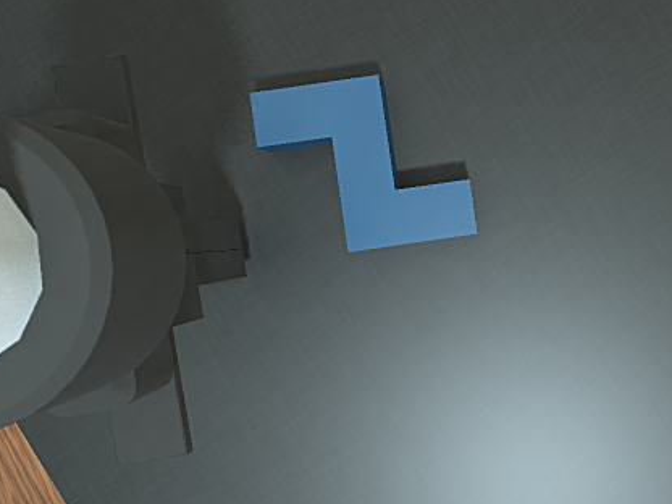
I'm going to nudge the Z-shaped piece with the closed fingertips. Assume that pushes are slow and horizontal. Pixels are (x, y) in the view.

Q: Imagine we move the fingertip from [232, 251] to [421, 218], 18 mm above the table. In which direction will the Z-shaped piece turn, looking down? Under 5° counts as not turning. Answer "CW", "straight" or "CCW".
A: CCW
